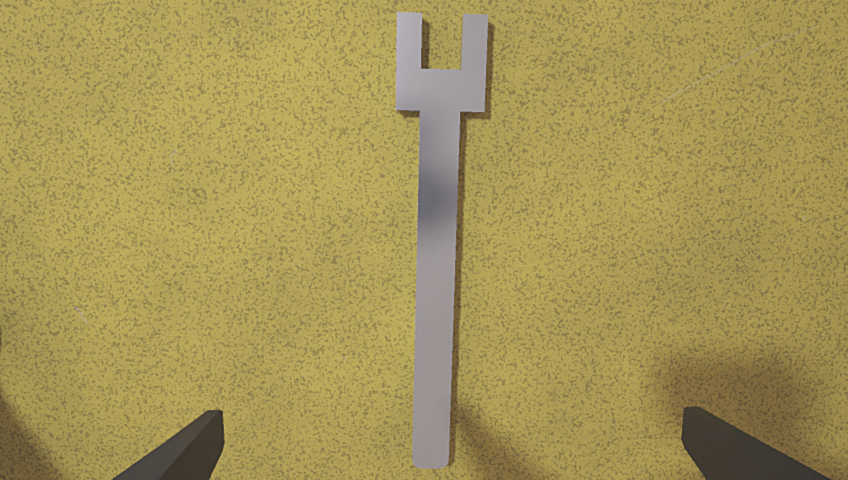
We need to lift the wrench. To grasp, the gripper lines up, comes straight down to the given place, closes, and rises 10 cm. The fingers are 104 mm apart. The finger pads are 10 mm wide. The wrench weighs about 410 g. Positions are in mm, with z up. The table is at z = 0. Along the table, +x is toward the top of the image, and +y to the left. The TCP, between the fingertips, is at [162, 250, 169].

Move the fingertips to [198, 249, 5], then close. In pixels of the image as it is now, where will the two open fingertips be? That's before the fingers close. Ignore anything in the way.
[326, 191] and [541, 191]

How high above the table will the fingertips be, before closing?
5 mm

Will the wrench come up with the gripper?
Yes

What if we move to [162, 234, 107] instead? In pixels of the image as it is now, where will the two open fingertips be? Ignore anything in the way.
[330, 333] and [646, 332]

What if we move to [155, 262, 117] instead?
[239, 364] and [570, 362]
